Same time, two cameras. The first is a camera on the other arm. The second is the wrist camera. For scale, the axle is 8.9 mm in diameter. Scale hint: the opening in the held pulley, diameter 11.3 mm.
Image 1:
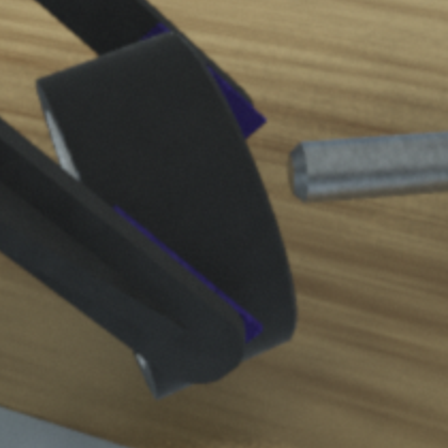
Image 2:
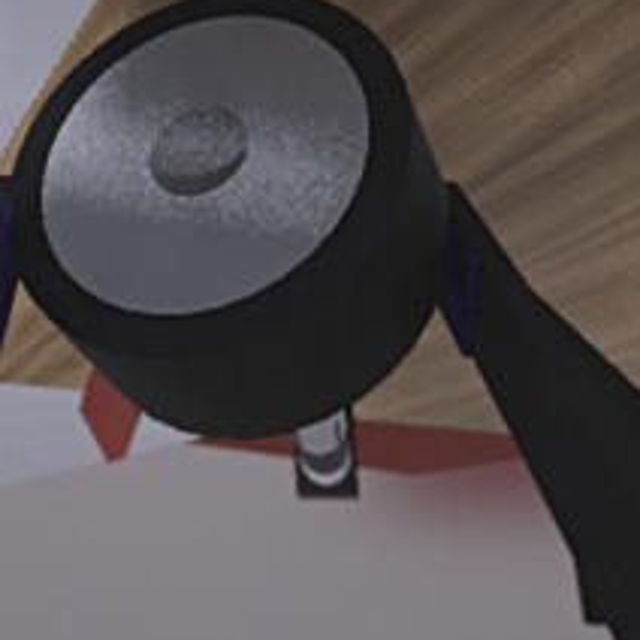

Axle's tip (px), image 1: (290, 173)
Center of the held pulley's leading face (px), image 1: (228, 183)
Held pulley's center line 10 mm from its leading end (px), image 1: (161, 210)
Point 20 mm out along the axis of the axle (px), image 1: (151, 183)
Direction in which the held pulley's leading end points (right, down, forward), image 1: [0.91, -0.34, 0.25]
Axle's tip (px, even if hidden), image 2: (281, 265)
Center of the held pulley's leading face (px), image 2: (257, 244)
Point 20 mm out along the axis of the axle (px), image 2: (267, 208)
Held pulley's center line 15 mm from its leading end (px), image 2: (214, 174)
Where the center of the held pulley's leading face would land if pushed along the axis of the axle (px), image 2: (264, 268)
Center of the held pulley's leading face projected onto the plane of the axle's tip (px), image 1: (293, 178)

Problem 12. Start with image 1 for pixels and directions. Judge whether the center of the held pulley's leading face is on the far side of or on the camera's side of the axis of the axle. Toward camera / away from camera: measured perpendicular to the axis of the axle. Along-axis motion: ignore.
Camera's side

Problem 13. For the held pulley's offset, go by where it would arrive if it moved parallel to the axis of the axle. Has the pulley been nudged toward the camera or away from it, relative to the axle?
Toward it

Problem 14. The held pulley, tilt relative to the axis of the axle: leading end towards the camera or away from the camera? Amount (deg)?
Away, 4°

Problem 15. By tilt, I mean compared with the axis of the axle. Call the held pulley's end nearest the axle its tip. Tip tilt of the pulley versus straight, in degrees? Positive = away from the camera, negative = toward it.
+4°

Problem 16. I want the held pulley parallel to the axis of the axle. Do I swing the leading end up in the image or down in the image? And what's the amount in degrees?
Down, 17°

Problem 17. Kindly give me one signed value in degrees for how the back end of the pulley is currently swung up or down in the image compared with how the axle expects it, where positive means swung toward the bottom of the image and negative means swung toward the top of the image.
+17°
